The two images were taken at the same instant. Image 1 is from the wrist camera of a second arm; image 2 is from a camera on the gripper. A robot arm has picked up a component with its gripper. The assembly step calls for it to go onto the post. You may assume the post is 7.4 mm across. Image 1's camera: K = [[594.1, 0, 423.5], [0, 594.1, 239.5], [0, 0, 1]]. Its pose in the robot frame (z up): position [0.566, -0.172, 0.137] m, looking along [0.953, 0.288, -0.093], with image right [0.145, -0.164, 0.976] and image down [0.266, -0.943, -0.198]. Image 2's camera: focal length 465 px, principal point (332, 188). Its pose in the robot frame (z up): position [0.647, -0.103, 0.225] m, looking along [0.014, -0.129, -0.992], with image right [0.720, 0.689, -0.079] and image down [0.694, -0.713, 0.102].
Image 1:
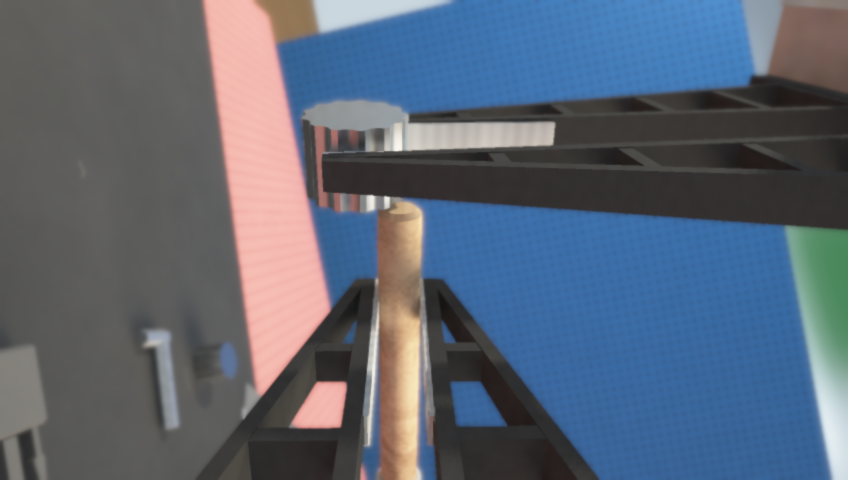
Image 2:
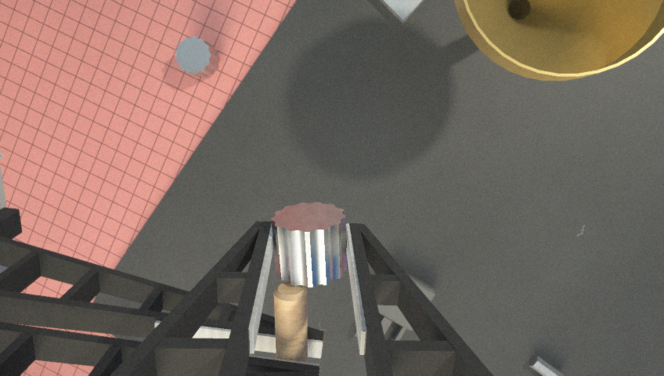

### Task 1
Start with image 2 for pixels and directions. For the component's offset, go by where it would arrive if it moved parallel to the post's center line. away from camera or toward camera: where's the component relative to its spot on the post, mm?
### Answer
away from camera, 6.6 mm
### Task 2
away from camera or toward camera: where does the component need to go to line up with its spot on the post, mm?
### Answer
toward camera, 6.6 mm
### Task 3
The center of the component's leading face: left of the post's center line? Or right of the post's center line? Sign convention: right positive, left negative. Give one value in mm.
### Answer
4.9
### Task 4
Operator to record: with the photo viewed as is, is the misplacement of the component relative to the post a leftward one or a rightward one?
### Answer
Rightward
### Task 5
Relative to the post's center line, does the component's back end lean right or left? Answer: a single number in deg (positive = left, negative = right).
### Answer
3
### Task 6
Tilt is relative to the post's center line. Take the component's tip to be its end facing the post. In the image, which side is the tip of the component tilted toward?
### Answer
Right
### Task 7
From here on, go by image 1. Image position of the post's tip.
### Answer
(399, 207)
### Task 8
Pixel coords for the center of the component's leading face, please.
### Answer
(357, 191)
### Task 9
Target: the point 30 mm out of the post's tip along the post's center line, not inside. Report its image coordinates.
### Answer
(400, 12)
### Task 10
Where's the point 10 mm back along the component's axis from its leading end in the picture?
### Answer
(355, 134)
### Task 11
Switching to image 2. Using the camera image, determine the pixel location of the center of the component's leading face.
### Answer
(311, 267)
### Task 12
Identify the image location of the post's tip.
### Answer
(290, 288)
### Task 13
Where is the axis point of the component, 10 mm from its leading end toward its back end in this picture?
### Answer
(309, 229)
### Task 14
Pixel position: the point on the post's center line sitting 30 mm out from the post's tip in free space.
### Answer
(287, 157)
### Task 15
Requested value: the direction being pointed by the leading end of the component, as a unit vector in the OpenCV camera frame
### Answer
[0.04, 0.94, 0.34]
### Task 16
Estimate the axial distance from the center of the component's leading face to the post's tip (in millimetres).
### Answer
1.2
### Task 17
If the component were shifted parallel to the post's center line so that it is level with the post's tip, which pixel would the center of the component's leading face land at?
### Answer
(311, 272)
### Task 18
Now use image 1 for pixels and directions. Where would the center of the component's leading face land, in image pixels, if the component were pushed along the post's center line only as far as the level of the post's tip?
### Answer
(357, 197)
